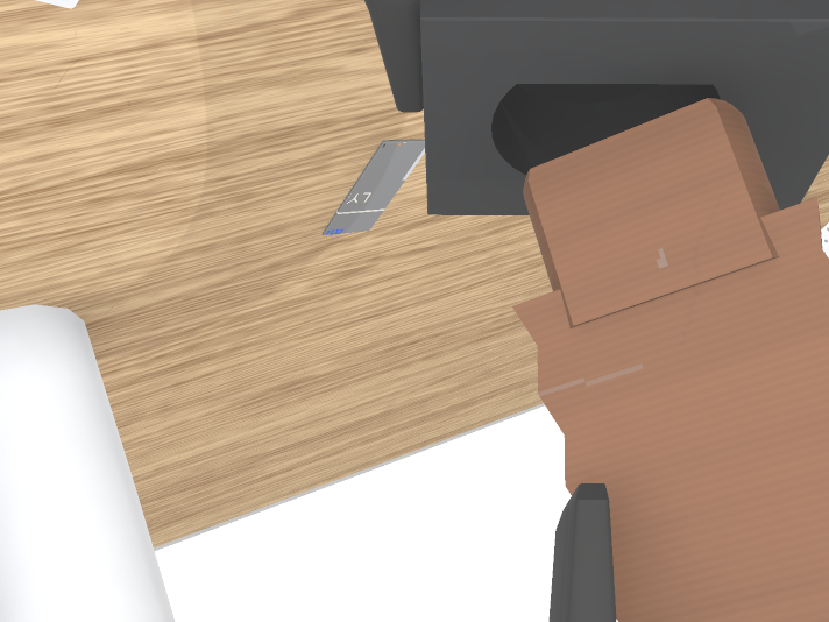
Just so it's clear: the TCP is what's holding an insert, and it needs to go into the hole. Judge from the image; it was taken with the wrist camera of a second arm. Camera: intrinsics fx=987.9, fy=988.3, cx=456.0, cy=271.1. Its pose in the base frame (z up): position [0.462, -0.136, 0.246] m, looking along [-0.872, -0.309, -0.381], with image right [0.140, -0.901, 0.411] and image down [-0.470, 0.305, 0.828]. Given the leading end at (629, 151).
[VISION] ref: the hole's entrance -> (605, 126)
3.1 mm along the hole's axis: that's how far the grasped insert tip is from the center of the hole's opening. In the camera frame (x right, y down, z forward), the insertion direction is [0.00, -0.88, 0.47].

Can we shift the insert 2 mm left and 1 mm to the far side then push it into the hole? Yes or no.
No. Swing the insert's tail end 12° left and 16° to the near side, pivoting on its leading end. Turn it 24° clockwise, as seen from its tail end. Then make that move, and guide it straight in.
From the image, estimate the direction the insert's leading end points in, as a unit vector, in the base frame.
[0.18, -0.12, -0.98]
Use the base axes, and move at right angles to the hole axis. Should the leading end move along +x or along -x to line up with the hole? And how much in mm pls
-x, 1 mm
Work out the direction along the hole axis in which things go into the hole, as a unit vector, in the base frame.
[0.00, -0.41, -0.91]
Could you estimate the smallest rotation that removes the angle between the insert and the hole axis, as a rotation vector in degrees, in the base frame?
[-17, 10, -4]
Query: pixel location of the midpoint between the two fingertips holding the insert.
(758, 498)
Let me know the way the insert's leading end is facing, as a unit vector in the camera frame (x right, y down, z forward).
[-0.26, -0.93, 0.25]
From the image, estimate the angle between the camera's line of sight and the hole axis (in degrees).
54°
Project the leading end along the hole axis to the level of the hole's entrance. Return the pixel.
(626, 120)
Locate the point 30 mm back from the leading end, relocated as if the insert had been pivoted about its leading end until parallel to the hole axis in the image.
(668, 532)
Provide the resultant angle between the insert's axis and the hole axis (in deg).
20°
